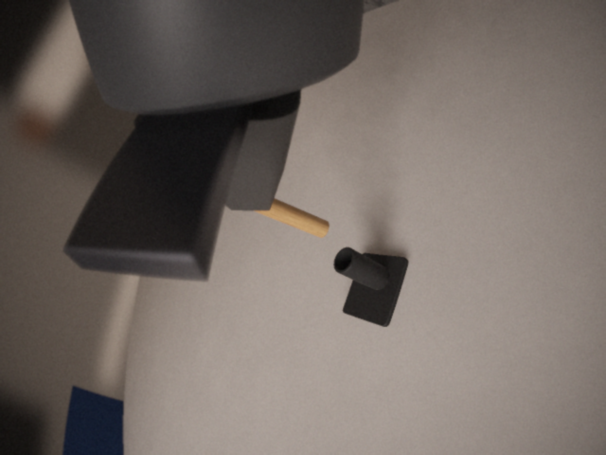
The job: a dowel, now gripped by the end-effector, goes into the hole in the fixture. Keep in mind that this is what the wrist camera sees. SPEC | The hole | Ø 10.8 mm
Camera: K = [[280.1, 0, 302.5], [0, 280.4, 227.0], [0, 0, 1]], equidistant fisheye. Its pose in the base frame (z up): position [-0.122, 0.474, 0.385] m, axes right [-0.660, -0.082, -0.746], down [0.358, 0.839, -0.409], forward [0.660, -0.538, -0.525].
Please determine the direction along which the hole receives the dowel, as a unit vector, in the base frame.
[0.00, 0.00, -1.00]

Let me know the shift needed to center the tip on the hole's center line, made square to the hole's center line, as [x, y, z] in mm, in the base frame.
[-1.3, 11.6, 0.0]

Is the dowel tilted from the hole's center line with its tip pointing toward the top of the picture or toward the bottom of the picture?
Up

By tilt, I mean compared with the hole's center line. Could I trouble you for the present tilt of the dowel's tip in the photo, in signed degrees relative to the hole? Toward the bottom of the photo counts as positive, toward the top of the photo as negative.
-6°

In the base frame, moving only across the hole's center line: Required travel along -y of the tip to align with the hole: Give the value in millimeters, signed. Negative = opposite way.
-11.6

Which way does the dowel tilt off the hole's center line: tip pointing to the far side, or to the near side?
Near side

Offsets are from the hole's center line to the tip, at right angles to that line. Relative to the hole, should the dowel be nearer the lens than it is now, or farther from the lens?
Nearer

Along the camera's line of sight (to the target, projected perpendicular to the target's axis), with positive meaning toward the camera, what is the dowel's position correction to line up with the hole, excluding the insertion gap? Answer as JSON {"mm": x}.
{"mm": 8.3}

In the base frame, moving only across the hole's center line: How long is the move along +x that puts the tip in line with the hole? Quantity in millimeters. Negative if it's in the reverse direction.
-1.3

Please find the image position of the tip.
[324, 229]

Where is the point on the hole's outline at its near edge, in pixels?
[350, 263]

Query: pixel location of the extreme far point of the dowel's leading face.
[321, 227]

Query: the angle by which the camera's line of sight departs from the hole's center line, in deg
48°

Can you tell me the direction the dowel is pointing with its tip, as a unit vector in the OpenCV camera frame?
[0.85, 0.34, 0.40]

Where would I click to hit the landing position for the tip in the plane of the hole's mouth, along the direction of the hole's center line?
[341, 239]

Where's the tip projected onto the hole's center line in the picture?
[325, 250]
